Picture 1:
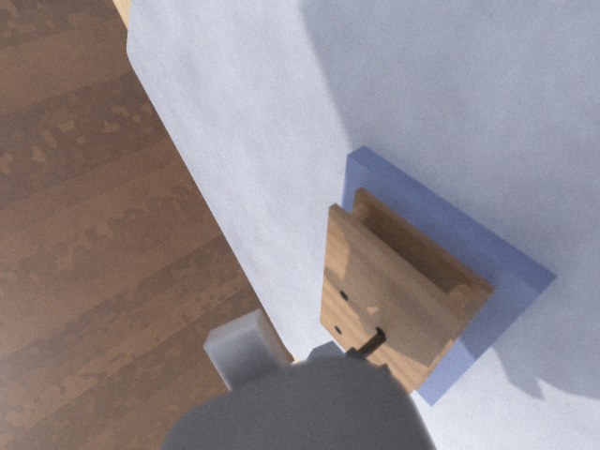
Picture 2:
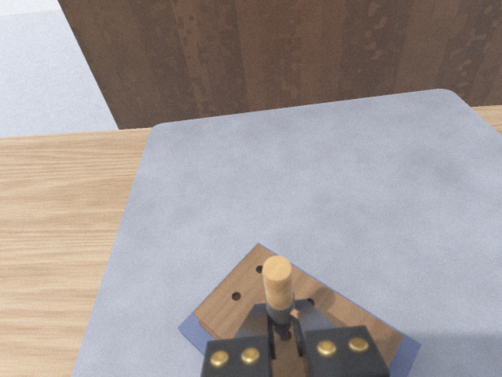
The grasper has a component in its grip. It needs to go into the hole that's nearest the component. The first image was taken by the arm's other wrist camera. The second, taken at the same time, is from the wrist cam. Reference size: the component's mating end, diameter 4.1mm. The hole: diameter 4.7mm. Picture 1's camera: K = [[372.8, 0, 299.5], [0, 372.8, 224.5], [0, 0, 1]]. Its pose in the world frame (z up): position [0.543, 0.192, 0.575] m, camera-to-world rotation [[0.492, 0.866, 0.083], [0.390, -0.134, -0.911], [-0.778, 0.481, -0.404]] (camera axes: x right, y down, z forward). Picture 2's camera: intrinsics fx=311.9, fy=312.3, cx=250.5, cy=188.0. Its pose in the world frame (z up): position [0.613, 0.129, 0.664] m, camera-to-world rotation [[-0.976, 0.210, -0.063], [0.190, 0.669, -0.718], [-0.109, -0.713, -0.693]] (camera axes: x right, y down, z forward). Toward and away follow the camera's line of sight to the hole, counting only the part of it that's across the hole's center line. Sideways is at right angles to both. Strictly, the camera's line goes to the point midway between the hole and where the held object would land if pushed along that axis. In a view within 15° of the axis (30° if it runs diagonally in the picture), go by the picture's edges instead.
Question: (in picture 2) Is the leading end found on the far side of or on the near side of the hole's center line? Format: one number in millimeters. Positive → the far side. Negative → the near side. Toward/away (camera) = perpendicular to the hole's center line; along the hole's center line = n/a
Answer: -1
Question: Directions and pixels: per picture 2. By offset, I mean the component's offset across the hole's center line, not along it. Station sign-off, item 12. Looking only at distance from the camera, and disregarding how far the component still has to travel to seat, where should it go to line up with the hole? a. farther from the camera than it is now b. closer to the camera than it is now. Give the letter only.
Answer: a
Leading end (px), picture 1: [382, 335]
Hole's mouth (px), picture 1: [380, 332]
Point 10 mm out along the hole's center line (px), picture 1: [360, 349]
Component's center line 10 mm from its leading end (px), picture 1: [363, 353]
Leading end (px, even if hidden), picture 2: [283, 336]
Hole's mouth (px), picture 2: [286, 335]
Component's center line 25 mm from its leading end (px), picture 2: [281, 312]
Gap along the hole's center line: 0 mm
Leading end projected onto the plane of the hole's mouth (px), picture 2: [283, 337]
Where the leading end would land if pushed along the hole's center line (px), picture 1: [383, 335]
